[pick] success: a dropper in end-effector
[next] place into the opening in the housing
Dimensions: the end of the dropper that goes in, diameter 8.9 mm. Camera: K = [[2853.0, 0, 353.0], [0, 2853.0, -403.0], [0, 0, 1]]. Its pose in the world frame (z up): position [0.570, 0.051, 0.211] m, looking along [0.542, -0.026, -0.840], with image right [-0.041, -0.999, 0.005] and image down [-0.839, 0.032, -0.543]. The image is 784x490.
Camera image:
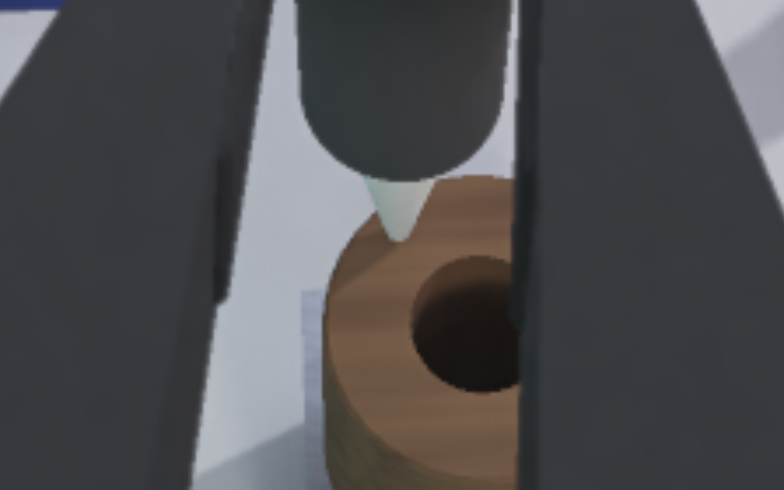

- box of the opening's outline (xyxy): [410, 255, 550, 392]
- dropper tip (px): [398, 229]
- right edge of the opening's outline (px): [550, 330]
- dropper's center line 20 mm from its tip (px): [400, 120]

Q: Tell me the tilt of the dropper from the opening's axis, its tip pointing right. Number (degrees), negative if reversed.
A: +1

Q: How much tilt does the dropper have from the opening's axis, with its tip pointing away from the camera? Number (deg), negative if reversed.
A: 0

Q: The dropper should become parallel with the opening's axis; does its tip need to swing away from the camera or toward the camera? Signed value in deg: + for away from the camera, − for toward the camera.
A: 0

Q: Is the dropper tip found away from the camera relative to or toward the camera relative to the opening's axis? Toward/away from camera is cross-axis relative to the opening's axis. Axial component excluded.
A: away

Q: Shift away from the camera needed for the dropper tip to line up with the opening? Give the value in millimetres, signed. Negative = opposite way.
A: -6

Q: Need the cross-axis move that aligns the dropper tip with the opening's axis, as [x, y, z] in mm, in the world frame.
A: [-6.7, -5.5, 0.0]
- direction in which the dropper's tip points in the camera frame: [0.00, 0.54, 0.84]

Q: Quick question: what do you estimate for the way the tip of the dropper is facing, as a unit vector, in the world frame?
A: [0.00, -0.01, -1.00]

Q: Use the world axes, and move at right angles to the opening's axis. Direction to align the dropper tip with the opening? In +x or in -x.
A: -x

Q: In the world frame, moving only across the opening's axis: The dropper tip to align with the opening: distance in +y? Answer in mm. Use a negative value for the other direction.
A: -6
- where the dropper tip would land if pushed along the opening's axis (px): [397, 235]
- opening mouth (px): [480, 323]
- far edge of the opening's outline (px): [485, 256]
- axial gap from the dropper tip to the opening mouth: 1 mm
